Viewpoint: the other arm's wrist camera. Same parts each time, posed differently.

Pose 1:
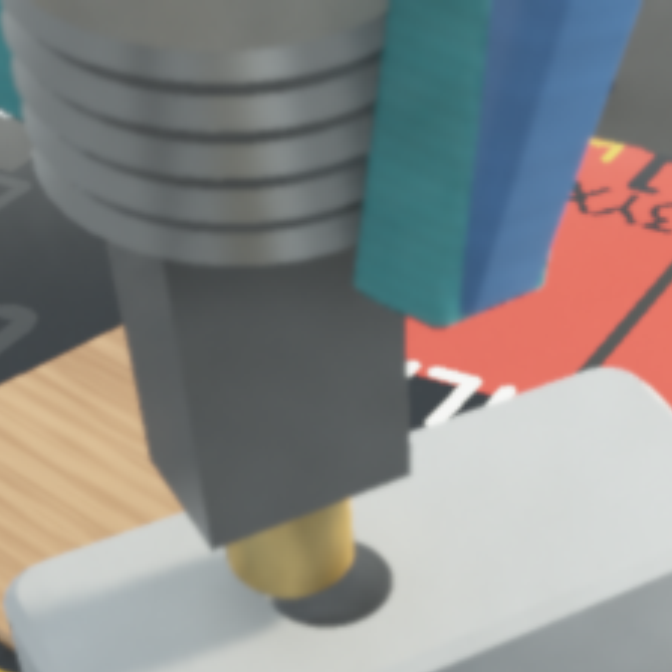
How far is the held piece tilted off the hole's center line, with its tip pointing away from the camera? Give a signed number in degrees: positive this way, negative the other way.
+1.9
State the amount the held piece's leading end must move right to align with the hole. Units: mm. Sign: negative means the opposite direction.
+3.0
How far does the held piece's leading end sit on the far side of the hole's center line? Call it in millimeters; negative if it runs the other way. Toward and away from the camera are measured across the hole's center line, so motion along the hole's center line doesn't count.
+1.3

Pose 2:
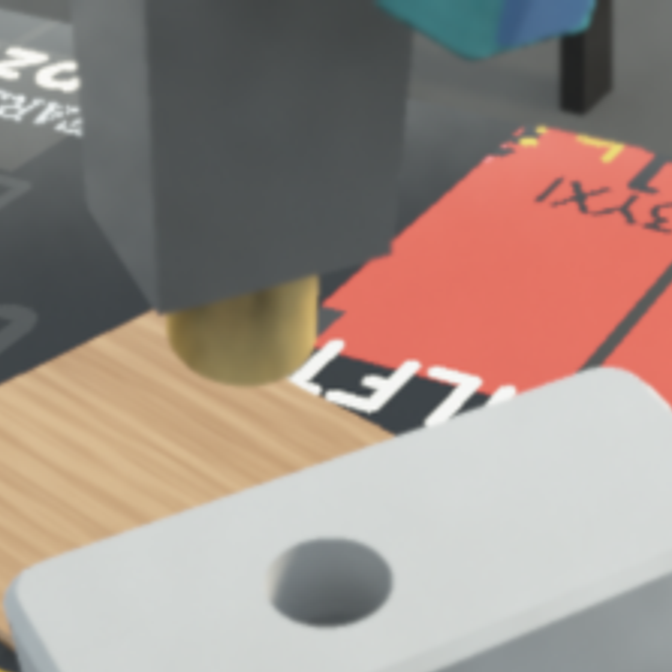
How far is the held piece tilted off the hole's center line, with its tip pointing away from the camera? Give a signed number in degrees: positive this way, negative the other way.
+6.3
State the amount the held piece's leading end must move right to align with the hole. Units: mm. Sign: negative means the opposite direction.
+5.0

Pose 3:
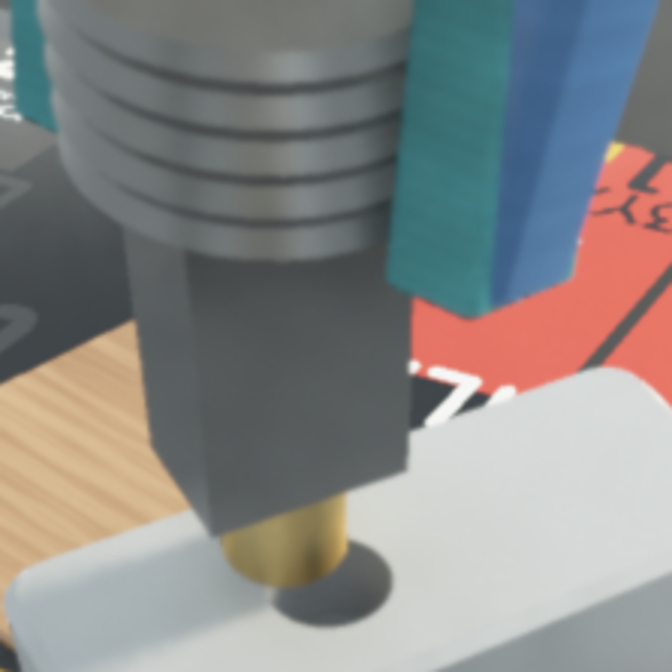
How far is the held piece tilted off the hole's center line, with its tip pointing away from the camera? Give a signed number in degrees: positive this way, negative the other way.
+2.0
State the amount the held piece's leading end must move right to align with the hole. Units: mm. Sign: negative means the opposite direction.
+3.5
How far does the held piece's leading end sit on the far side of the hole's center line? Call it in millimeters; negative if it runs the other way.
+3.8

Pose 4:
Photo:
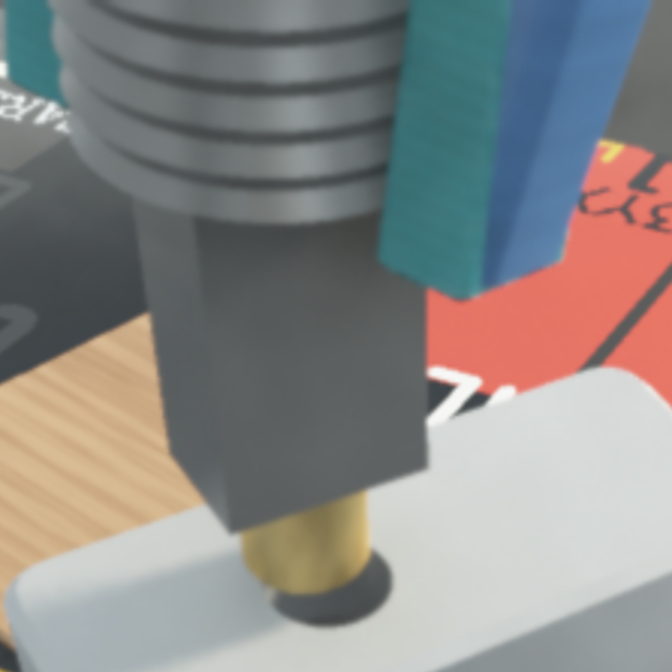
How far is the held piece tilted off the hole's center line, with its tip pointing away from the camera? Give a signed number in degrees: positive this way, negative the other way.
-2.6
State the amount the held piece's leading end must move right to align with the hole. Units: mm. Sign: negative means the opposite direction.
+1.7
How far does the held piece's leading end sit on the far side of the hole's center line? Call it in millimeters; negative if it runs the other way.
+1.4

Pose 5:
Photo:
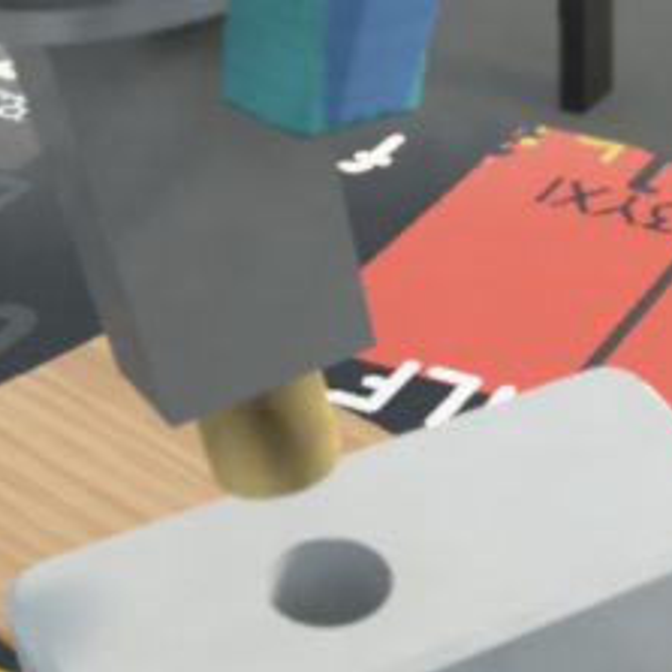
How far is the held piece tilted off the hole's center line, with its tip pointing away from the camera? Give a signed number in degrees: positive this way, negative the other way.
-9.7
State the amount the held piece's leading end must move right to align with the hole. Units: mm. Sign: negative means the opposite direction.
+3.3
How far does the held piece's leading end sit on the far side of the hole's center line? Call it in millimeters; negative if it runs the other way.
+3.8

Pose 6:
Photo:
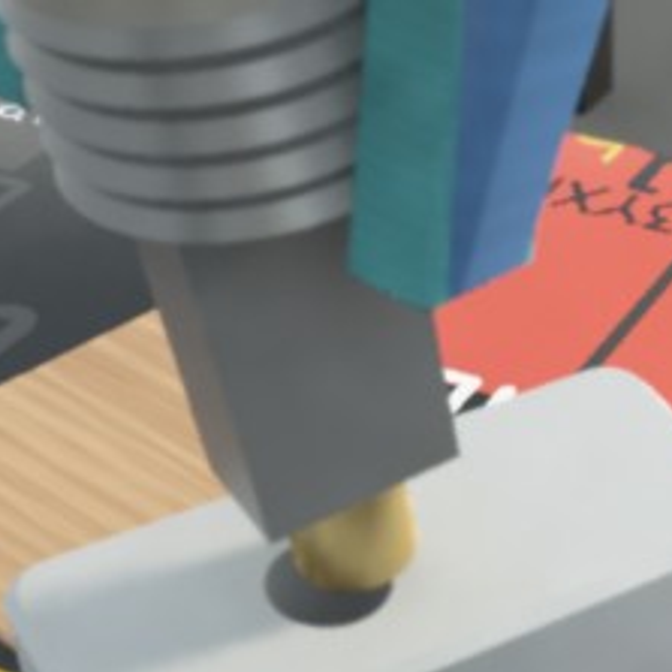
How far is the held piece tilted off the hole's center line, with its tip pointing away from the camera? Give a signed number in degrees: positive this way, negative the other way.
-2.1
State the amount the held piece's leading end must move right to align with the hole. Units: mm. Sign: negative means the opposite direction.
-2.6
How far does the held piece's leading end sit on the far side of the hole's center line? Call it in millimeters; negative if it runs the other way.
+2.7

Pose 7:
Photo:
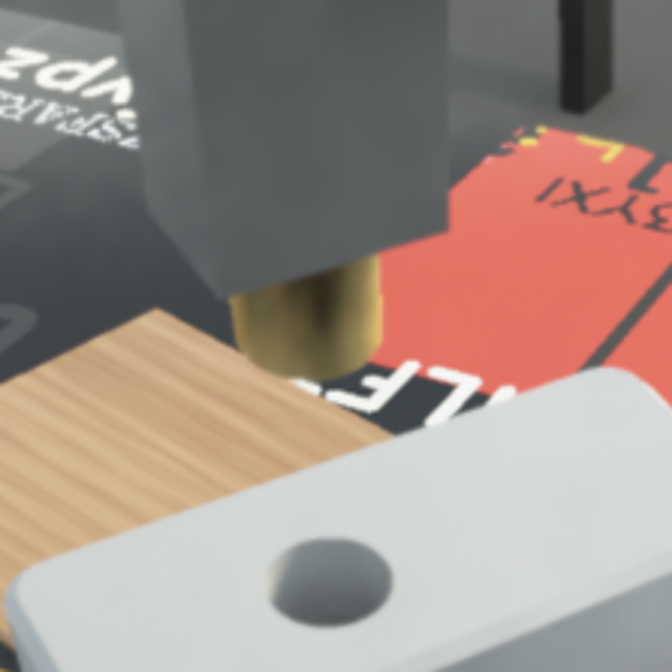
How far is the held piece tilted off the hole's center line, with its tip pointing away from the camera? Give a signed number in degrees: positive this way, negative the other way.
0.0
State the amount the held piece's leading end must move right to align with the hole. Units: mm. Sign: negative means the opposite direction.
0.0
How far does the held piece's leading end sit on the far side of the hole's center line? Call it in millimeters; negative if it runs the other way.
0.0

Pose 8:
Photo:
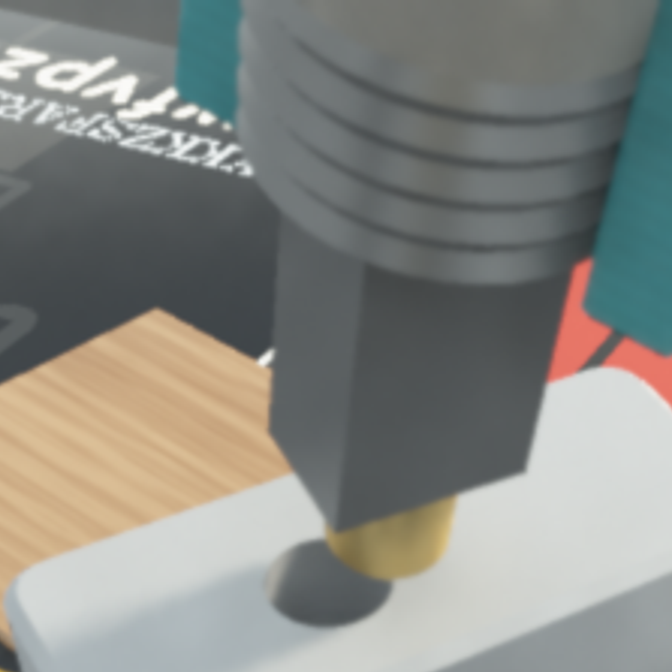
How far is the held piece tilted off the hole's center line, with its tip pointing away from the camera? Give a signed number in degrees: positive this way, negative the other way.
+6.0
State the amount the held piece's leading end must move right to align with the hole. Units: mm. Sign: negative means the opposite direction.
-5.1
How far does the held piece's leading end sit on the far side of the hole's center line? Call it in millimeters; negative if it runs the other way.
+1.6
